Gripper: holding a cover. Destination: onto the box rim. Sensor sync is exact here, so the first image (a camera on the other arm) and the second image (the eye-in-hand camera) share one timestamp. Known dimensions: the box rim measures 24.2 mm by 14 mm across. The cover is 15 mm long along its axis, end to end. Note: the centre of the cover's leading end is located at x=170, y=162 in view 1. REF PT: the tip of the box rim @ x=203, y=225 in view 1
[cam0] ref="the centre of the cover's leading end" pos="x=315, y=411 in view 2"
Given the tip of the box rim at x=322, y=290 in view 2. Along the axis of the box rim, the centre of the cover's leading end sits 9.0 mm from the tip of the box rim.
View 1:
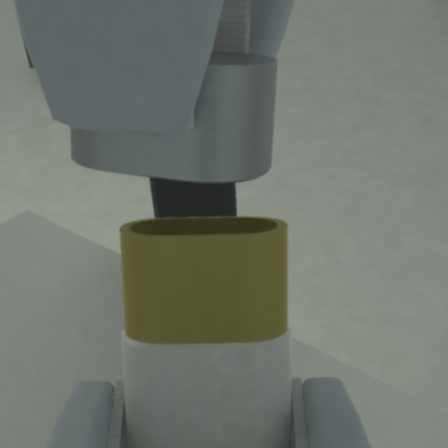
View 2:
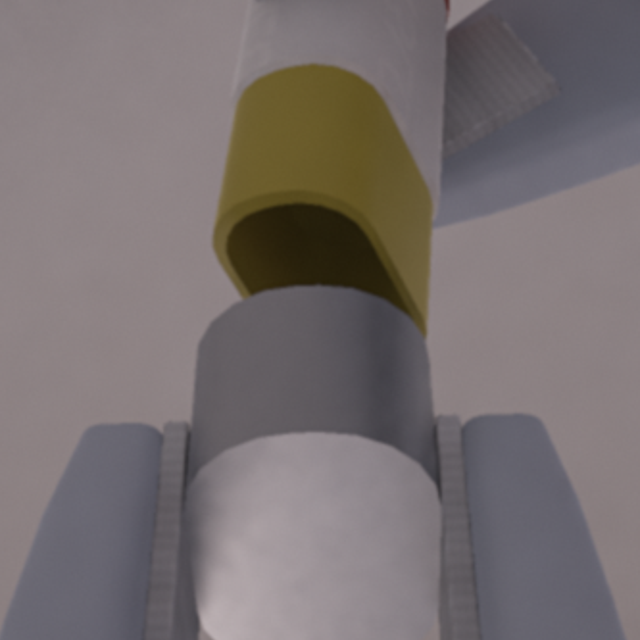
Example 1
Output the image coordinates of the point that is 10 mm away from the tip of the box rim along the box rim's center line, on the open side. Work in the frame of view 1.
x=202, y=156
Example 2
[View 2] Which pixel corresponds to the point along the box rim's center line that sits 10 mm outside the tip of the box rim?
x=311, y=384
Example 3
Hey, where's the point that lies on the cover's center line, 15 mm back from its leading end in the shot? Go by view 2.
x=315, y=560
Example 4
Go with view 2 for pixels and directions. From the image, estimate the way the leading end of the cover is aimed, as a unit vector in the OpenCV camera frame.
[0.00, -0.64, 0.77]
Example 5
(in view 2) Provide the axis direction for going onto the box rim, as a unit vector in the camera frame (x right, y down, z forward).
[0.09, -0.71, 0.70]
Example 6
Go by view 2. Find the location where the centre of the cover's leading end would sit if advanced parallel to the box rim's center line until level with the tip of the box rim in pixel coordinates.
x=324, y=328
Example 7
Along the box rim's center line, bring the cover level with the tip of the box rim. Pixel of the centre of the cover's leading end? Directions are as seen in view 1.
x=172, y=224
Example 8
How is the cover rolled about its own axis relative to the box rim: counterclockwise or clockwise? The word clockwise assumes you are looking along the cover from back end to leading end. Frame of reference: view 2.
Clockwise
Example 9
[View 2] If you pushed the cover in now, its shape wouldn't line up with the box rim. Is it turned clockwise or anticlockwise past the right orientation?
It's turned clockwise past it.
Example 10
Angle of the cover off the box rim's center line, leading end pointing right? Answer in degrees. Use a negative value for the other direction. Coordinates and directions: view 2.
-5
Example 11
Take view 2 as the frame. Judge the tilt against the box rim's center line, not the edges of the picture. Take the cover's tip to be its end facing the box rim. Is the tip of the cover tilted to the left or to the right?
The tip is tilted to the left.
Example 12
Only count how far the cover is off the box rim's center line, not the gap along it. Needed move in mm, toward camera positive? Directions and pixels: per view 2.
5 mm
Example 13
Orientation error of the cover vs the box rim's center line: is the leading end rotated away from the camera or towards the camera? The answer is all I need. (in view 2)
Away
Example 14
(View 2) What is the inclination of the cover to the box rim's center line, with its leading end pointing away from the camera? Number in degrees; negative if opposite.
6
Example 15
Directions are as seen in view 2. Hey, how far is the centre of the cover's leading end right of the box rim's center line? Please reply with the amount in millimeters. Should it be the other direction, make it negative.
1
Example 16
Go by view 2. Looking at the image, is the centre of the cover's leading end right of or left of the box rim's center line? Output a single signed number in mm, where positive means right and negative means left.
1
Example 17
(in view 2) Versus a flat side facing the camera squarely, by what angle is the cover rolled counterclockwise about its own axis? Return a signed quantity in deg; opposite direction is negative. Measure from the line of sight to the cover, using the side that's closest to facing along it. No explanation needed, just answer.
2
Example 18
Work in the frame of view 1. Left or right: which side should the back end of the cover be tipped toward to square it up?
Left
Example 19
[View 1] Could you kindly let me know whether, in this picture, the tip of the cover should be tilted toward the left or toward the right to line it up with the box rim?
The tip should be tilted toward the right.
